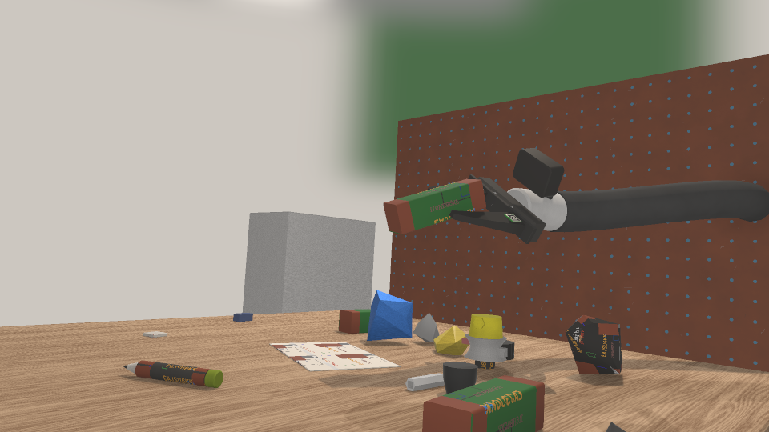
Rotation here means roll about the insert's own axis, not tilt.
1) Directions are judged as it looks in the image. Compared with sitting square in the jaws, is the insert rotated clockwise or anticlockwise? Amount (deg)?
29 degrees anticlockwise
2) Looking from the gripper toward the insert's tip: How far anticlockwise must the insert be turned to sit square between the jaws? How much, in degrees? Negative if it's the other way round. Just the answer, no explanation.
29
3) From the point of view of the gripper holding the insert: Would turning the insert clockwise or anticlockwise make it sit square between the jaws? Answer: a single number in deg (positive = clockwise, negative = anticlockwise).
-29
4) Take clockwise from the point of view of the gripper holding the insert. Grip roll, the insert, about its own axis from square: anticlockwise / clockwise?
Clockwise
